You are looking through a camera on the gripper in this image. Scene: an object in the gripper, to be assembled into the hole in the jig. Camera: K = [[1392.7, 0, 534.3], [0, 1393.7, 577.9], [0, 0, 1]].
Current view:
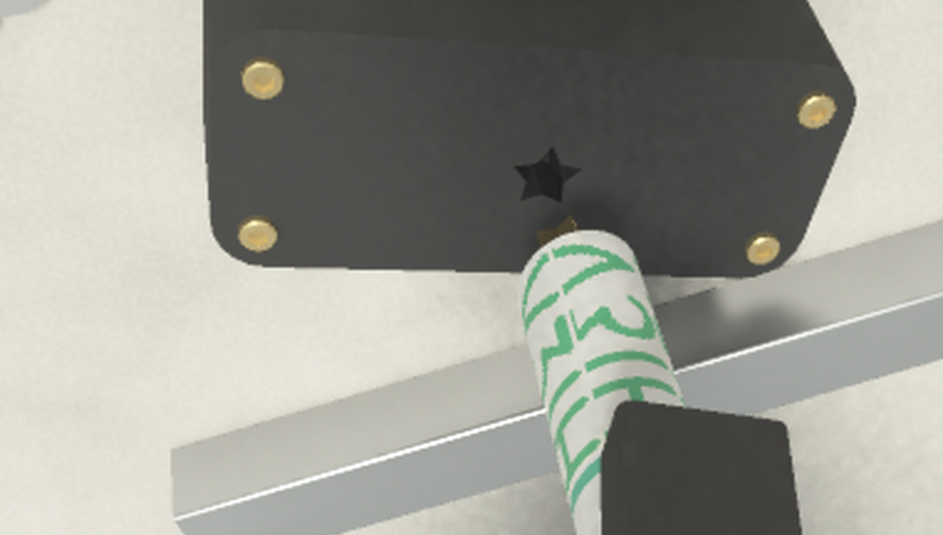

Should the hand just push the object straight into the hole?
Yes. It's lined up and straight, so guide it straight in.
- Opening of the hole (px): (545, 177)
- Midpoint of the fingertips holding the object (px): (658, 528)
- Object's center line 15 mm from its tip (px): (590, 329)
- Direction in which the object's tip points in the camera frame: [-0.18, -0.79, 0.59]
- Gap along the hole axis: 11 mm
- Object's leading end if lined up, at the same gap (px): (564, 239)
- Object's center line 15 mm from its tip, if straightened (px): (590, 329)
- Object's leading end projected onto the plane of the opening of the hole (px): (545, 177)
